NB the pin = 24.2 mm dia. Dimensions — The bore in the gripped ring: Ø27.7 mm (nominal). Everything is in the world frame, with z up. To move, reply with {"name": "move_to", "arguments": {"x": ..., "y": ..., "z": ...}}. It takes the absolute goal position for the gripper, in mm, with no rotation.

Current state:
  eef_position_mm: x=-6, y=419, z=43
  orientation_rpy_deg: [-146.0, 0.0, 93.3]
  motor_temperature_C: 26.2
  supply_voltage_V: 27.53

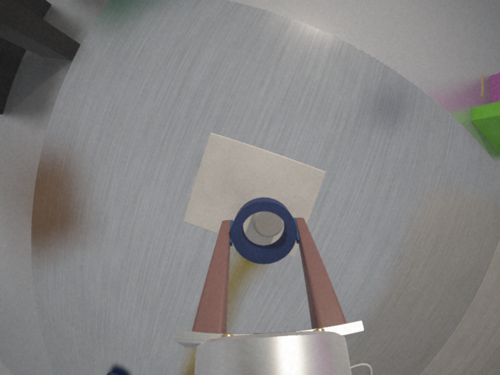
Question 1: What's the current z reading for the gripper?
43
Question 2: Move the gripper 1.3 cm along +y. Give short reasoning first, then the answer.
Now at x=-6, y=419, z=43
Move by x=0, y=13, z=0
x: -6 + 0 = -6
y: 419 + 13 = 432
z: 43 + 0 = 43
=> {"name": "move_to", "arguments": {"x": -6, "y": 432, "z": 43}}
